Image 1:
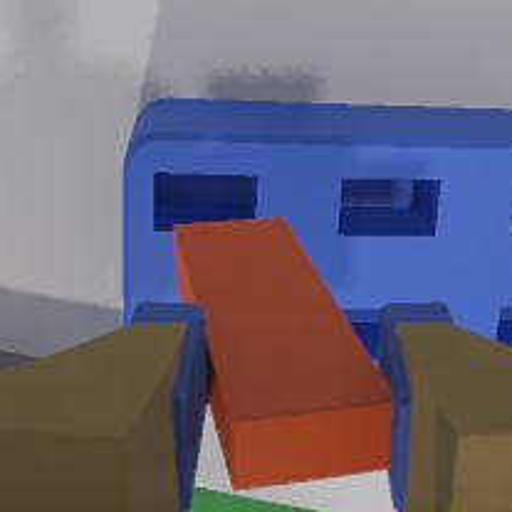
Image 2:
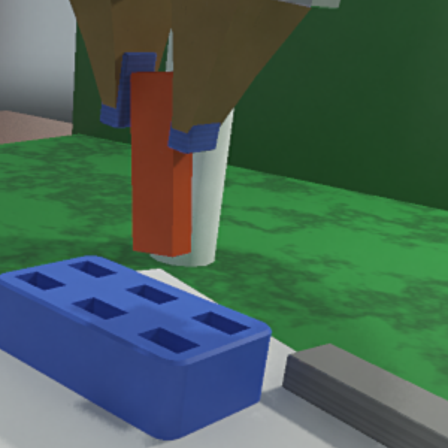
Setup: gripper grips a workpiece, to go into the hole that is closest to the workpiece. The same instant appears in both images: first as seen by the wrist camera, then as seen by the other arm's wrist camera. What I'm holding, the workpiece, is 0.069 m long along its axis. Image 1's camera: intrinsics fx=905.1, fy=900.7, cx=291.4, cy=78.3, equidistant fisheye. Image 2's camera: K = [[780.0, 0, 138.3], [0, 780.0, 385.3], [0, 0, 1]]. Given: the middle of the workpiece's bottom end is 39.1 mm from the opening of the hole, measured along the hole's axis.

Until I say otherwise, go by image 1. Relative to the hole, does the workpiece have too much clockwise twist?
No.
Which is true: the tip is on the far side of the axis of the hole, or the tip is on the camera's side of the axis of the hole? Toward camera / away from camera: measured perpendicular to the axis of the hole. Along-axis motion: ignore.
Camera's side
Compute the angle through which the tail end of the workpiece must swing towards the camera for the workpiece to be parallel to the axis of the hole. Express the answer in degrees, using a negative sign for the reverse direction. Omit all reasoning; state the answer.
0.6
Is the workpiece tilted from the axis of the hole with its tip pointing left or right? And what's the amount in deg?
Left, 7.4 degrees
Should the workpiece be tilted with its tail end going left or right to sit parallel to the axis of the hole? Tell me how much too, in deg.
Left, 7.4 degrees
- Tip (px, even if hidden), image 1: (229, 247)
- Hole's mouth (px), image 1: (205, 203)
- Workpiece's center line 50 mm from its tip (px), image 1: (283, 376)
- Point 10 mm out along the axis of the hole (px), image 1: (205, 218)
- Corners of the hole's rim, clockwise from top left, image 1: (154, 172), (258, 175), (255, 234), (153, 231)
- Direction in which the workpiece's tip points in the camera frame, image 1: [-0.22, -0.21, 0.95]
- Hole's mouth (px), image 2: (168, 340)
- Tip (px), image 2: (161, 251)
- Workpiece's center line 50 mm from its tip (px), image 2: (161, 123)
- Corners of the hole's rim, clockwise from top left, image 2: (136, 334), (160, 327), (200, 345), (177, 353)
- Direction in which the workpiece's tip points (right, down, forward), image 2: [0.01, 0.93, 0.36]
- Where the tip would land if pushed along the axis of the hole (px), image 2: (153, 339)
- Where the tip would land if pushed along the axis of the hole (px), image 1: (224, 185)
